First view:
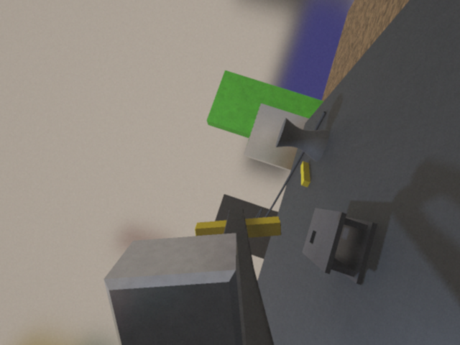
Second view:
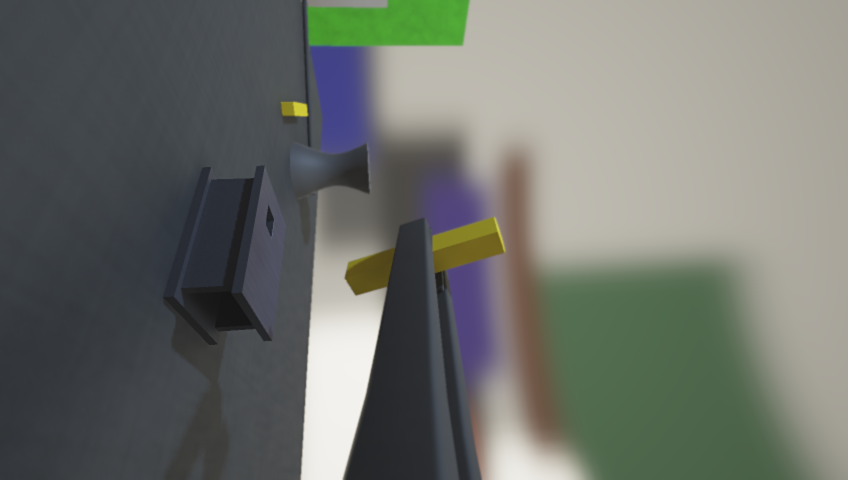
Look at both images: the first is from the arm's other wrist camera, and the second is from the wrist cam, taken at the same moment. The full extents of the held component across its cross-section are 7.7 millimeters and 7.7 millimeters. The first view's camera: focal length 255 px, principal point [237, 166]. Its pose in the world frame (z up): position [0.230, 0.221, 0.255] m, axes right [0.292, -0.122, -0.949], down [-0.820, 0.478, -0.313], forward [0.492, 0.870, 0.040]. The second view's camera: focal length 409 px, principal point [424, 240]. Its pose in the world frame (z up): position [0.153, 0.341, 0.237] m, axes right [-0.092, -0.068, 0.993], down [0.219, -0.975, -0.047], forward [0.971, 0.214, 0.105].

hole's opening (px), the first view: [312, 236]
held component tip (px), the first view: [279, 225]
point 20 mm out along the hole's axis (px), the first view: [283, 226]
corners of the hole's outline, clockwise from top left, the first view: [312, 230], [316, 231], [312, 244], [309, 241]
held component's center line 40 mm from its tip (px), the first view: [209, 230]
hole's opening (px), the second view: [270, 221]
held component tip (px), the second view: [351, 279]
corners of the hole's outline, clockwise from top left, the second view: [268, 204], [274, 219], [271, 238], [265, 223]
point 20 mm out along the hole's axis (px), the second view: [331, 219]
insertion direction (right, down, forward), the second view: [-0.99, 0.05, -0.10]
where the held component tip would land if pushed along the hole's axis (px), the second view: [262, 284]
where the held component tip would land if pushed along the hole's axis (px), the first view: [325, 241]
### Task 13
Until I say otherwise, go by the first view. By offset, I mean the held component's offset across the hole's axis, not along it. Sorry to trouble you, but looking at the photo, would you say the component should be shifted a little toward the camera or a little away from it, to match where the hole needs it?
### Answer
away
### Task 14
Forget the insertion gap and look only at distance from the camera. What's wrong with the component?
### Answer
Too close to the camera.
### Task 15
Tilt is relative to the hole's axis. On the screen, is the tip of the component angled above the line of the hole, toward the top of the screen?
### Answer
Yes
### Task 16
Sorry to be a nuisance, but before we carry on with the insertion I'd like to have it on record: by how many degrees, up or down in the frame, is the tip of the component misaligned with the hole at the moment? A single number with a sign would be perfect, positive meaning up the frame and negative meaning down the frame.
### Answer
+23°
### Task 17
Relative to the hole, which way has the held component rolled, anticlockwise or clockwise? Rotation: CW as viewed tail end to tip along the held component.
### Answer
clockwise
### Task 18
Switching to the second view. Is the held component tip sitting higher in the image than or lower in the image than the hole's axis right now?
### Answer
lower
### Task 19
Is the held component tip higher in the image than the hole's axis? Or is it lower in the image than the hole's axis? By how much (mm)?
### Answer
lower, 19.6 mm
